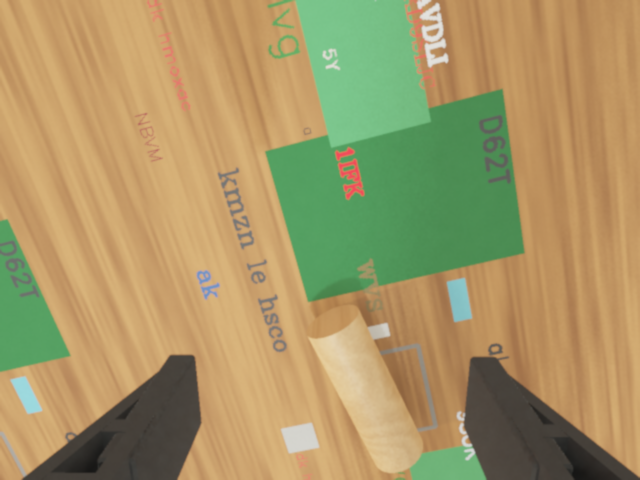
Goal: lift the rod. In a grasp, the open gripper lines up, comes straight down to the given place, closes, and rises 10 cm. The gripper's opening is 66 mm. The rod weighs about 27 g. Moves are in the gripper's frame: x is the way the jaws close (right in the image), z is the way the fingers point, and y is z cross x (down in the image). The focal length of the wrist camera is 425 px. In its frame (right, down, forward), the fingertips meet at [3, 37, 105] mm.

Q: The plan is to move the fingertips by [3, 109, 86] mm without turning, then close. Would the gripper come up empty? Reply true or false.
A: true

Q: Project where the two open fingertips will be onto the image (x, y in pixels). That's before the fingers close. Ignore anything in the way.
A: [272, 470] and [401, 471]

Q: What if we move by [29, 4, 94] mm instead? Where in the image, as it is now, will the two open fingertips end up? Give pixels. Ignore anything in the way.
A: [323, 273] and [467, 273]

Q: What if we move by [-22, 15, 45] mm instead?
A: [179, 347] and [361, 349]

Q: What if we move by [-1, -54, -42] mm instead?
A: [45, 216] and [601, 215]

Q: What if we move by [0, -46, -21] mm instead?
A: [139, 233] and [528, 232]
